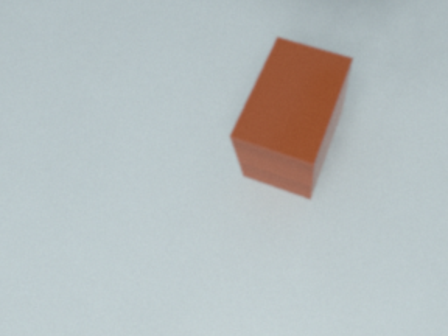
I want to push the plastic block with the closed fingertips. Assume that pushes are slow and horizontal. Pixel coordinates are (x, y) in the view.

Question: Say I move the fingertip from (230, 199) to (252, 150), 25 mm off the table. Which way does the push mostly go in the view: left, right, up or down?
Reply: up

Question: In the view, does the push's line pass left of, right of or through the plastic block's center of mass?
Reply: Left of it

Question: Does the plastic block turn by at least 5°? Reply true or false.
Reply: true
